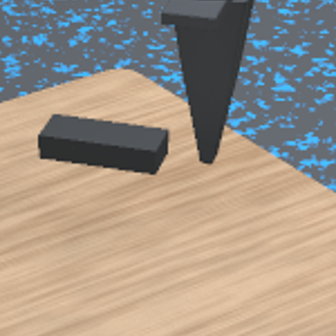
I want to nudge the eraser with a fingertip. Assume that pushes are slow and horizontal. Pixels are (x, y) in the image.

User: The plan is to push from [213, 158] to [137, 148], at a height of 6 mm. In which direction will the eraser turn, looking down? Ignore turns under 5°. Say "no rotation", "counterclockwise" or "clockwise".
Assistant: no rotation
